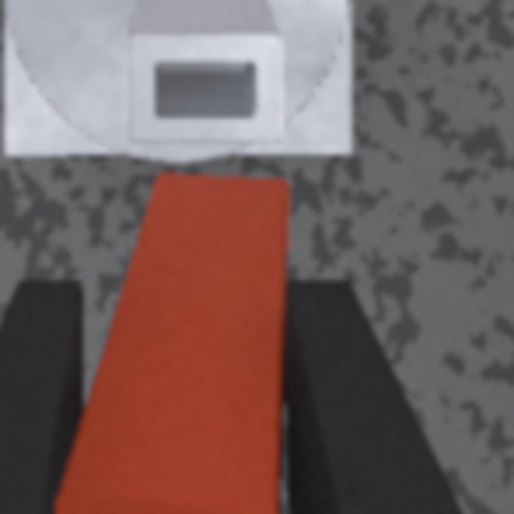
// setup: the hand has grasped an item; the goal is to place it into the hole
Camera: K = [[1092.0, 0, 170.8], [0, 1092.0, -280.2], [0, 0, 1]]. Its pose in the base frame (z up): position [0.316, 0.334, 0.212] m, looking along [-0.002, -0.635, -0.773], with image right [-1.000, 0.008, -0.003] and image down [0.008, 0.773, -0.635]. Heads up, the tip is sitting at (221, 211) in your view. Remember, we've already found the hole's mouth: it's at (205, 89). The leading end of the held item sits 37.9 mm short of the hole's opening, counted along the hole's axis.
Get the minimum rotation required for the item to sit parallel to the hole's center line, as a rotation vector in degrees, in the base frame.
[0, -5, 4]
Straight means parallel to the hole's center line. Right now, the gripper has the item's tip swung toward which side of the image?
Right
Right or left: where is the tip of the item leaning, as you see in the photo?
right
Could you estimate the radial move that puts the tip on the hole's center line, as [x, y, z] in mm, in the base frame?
[0.5, 0.4, -0.4]
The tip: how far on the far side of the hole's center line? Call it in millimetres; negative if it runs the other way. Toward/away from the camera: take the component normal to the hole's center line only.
-0.5
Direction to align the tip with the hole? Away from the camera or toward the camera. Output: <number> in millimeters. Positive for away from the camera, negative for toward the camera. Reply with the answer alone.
0.5
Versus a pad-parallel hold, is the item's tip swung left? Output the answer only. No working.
no
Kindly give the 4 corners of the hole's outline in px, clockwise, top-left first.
(153, 61), (256, 60), (256, 118), (154, 118)
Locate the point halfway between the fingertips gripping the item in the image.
(183, 376)
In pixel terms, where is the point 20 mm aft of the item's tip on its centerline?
(204, 321)
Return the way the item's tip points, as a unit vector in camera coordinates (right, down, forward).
[0.12, 0.00, 0.99]
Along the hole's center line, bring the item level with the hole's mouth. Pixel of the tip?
(208, 85)
